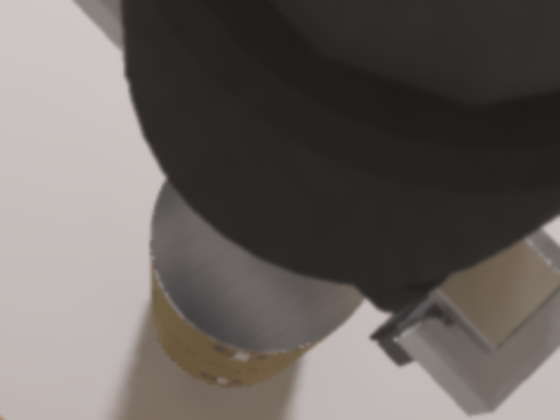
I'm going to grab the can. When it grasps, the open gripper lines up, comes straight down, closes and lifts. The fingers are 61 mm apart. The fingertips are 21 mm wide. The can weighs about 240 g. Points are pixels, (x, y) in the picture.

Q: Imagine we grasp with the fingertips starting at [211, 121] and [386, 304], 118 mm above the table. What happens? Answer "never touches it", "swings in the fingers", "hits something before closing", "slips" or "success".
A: success
